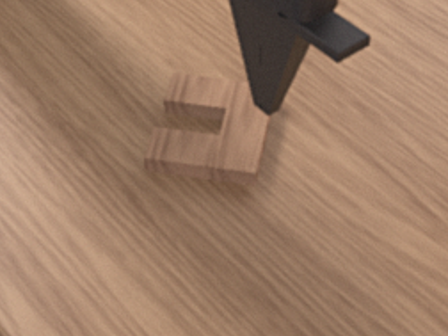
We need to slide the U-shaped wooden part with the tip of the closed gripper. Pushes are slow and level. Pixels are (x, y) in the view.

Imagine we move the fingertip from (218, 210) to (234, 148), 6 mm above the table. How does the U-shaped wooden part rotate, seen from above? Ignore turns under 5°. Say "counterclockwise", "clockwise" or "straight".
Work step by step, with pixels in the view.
In the view, it goes mostly up.
The center of mass is at (217, 127).
The push's line passes right of the center of mass.
Pushing up, right of the center of mass, turns it counterclockwise.
Answer: counterclockwise
